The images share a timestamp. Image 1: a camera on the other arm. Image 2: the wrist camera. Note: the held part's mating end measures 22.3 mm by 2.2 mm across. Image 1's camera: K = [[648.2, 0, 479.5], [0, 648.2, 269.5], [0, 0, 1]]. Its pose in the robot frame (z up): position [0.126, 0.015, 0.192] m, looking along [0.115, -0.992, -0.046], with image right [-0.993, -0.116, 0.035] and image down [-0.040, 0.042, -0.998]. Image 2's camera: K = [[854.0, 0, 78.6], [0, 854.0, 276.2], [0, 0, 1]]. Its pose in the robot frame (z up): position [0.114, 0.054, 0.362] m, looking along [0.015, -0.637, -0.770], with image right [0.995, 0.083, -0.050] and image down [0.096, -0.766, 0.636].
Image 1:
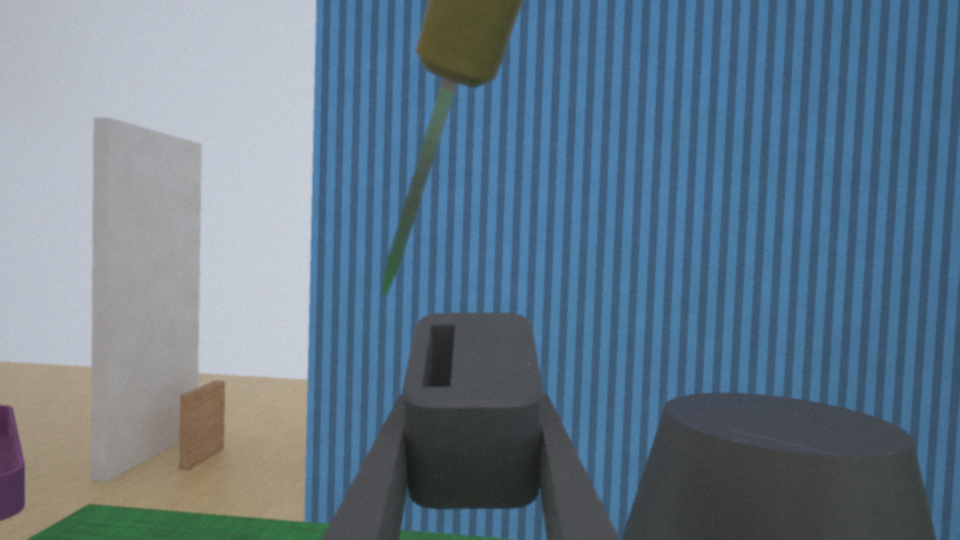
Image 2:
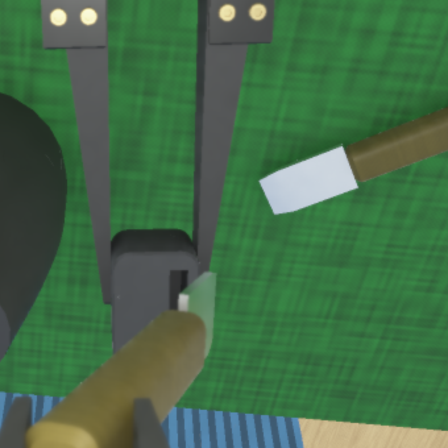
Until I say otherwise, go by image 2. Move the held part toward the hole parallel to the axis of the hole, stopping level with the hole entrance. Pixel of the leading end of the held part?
x=202, y=277

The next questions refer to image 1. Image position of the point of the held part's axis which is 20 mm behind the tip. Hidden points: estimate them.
x=424, y=165

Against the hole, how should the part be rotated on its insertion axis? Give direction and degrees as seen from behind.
Anticlockwise 2°

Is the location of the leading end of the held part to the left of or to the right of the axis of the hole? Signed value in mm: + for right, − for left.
-8.1

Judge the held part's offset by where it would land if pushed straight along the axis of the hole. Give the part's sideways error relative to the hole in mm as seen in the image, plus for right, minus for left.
-8.1 mm

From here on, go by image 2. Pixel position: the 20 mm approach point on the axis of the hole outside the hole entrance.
x=184, y=336

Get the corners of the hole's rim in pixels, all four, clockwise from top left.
x=169, y=270, x=188, y=269, x=186, y=348, x=168, y=348

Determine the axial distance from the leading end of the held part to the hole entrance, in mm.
23.5 mm

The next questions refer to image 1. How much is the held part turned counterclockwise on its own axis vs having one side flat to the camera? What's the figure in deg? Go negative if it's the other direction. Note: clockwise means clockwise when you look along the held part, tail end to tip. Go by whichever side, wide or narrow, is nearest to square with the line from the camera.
-1

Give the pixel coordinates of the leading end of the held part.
x=393, y=266

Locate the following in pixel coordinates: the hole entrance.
x=439, y=353

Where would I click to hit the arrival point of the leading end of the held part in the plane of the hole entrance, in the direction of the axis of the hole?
x=400, y=380

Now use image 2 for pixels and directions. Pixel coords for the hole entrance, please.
x=178, y=309

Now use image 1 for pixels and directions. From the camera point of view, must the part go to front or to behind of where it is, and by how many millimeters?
To behind, 9.5 mm

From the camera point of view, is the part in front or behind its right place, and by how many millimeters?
In front, 9.5 mm

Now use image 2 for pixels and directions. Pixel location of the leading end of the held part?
x=212, y=307

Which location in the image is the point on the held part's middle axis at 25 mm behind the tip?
x=191, y=329

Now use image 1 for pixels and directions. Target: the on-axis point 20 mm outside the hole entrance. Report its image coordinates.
x=436, y=262

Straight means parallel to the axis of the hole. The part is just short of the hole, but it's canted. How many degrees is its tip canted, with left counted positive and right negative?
+18°

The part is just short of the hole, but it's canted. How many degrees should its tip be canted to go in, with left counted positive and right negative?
-18°

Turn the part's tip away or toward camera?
toward

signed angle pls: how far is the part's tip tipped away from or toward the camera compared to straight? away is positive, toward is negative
+11°

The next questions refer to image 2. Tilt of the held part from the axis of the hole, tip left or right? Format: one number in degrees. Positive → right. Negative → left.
16

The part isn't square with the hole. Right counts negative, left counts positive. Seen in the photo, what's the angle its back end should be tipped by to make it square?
-16°

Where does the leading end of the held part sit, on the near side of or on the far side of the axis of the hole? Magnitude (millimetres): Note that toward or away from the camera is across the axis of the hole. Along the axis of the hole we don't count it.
near side, 8.0 mm

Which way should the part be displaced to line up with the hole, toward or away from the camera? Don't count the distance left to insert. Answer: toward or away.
away
